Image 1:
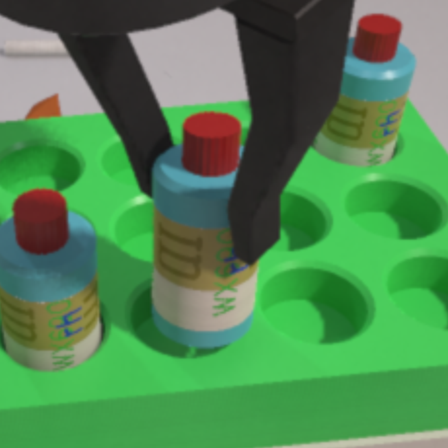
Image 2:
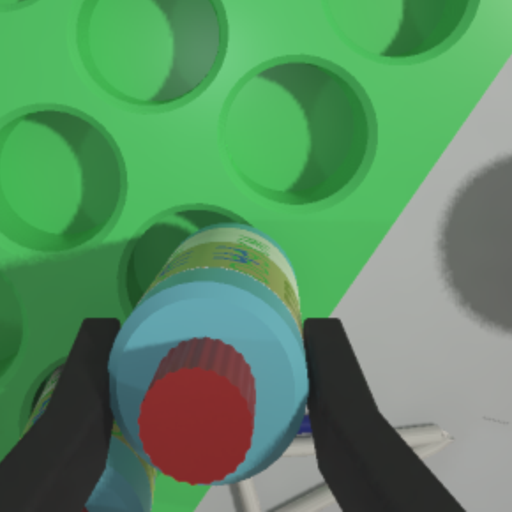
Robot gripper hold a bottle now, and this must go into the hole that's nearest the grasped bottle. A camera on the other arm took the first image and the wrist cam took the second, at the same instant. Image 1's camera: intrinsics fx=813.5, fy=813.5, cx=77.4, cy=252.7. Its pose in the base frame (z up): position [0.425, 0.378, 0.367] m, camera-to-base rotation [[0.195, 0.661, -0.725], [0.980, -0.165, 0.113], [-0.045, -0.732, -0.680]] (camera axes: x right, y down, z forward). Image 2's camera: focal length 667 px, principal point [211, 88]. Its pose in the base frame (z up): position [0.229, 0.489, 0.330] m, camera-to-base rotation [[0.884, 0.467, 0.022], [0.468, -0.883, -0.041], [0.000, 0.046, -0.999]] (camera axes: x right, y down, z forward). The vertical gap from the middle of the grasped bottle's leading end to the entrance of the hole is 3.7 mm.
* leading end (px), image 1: [201, 318]
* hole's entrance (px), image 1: [183, 312]
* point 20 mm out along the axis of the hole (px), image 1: [186, 268]
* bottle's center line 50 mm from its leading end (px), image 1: [208, 184]
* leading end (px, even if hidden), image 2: [230, 287]
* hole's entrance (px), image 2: [196, 282]
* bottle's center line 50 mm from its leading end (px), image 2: [209, 371]
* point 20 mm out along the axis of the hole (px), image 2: [194, 313]
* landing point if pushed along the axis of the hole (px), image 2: [230, 282]
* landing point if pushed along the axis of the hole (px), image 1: [201, 326]
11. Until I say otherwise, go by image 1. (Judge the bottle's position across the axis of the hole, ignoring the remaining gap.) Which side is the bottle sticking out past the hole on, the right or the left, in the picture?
right
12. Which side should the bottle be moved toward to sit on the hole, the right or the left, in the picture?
left
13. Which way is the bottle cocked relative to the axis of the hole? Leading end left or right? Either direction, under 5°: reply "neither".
neither
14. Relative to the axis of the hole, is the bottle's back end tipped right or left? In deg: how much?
left, 1°
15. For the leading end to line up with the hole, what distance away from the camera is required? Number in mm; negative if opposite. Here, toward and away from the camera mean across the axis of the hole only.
5
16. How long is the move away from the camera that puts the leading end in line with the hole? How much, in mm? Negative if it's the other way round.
5
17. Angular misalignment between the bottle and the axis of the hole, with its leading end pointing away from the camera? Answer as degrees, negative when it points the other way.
-7
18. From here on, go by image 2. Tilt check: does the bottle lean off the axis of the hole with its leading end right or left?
right
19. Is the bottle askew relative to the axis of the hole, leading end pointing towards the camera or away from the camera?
away
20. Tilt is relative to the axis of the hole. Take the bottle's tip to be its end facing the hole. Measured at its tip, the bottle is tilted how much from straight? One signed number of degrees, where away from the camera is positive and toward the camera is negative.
+4°
